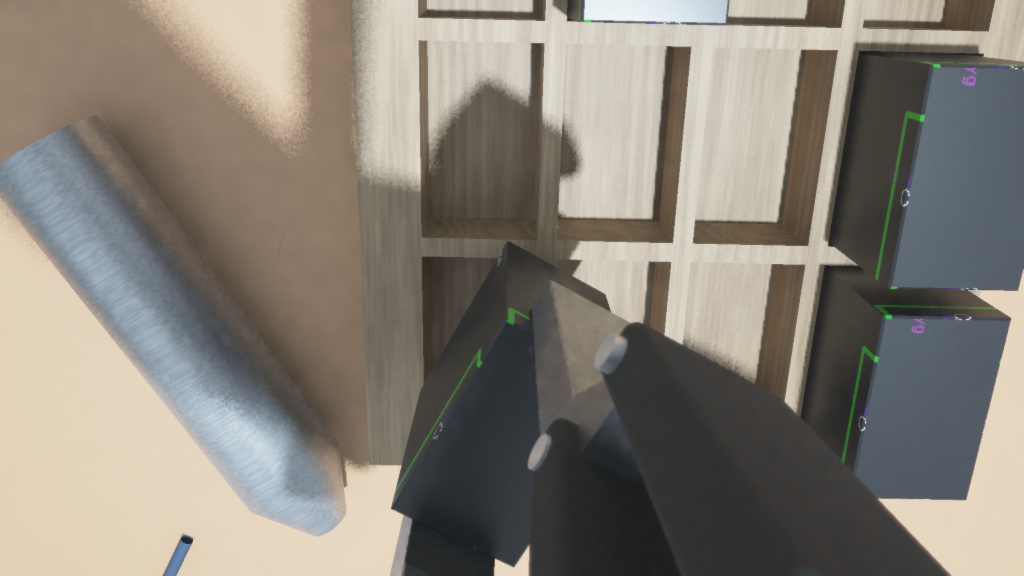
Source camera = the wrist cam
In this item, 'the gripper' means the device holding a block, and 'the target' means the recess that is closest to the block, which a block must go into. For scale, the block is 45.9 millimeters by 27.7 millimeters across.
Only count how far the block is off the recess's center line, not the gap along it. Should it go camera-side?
No.
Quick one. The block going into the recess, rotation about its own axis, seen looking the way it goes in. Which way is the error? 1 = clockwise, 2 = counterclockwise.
1
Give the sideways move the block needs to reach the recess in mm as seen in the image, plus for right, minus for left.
-8.3 mm
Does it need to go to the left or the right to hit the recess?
left
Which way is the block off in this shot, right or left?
It's off to the right.
